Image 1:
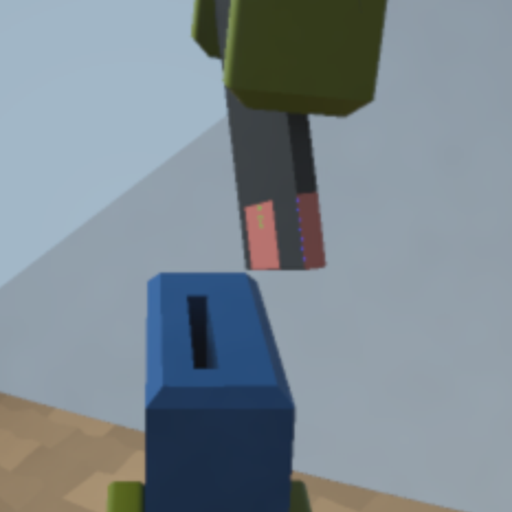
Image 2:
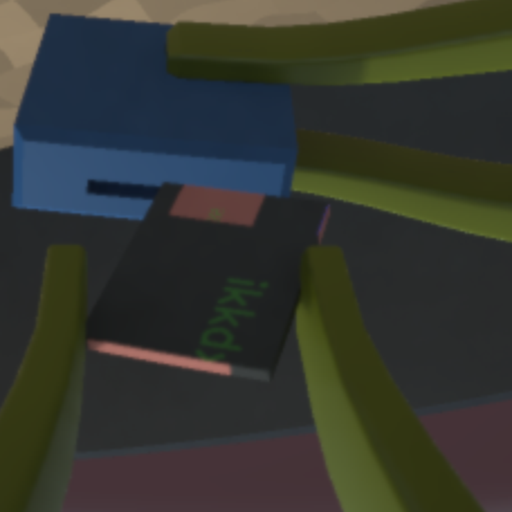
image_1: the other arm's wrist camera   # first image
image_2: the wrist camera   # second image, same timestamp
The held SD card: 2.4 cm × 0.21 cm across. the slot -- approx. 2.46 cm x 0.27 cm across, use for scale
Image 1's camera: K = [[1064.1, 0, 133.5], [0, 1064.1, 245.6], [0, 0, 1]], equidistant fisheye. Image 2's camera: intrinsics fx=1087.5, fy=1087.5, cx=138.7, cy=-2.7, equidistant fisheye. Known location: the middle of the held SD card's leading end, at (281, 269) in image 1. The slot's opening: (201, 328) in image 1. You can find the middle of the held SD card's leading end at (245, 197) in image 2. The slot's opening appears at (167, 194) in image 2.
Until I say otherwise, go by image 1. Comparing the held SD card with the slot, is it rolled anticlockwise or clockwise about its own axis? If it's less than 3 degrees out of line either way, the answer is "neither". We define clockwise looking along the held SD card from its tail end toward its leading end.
Anticlockwise
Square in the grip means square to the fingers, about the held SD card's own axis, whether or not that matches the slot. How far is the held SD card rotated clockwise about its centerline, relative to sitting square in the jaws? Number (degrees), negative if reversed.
-7
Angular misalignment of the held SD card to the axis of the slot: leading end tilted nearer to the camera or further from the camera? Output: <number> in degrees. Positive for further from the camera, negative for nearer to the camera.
-16
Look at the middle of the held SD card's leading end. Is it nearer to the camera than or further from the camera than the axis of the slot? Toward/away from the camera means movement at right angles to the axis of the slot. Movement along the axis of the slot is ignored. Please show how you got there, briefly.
Image 1: leading end at (281, 269), slot at (201, 328)
Image 2: leading end at (245, 197), slot at (167, 194)
Let g be the gap along the axis, d the offset away from image 1's camera, and s the offset to the right in image 1
s ≈ 8.7 mm
In image 1 it looks 6.4 mm out along the axis: 0.94 g + 0.34 d - 0.01 s = 6.4
In image 2 it looks 10.8 mm across the axis (right is positive): -0.99 d + 0.11 s = 10.8
Solving: g = 10.5 mm, d = -9.9 mm
=> Nearer
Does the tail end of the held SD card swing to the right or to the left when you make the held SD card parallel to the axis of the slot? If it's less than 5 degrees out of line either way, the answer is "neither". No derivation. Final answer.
Right
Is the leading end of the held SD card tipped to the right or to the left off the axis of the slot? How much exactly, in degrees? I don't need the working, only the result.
Right, 8 degrees
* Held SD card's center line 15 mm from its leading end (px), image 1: (265, 127)
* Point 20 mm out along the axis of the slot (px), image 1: (204, 160)
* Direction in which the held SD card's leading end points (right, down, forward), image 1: [0.11, 0.99, -0.01]
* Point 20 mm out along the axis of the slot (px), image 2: (162, 276)
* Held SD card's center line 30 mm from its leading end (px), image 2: (177, 348)
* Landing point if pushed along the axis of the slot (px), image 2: (243, 157)
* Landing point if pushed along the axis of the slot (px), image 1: (277, 362)
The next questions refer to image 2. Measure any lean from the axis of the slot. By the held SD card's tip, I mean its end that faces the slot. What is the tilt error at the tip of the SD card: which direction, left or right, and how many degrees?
Right, 17°
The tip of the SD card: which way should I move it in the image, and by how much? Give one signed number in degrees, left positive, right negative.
17°
